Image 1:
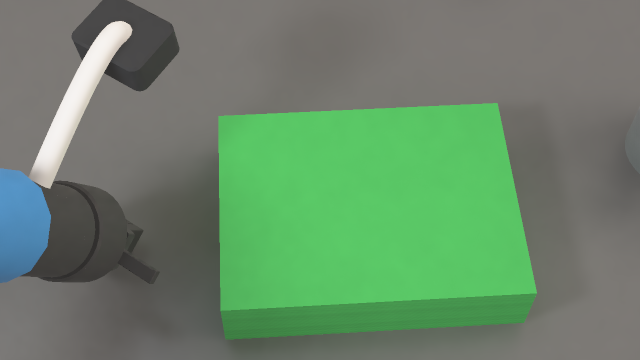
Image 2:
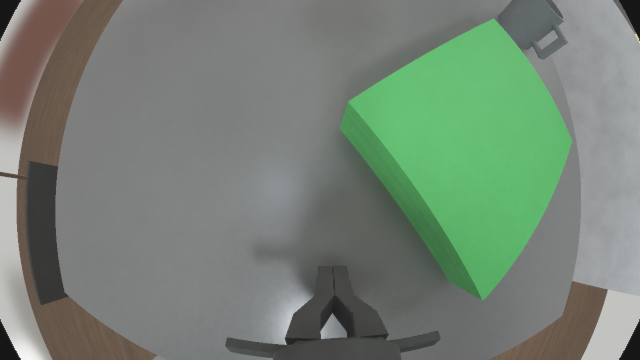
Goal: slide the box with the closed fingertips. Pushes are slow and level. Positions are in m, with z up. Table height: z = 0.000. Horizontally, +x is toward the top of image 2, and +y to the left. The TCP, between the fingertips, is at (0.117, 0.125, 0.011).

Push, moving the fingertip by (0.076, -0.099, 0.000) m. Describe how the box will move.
It slides along with almost no turn.

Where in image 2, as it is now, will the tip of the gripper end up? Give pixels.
(458, 165)
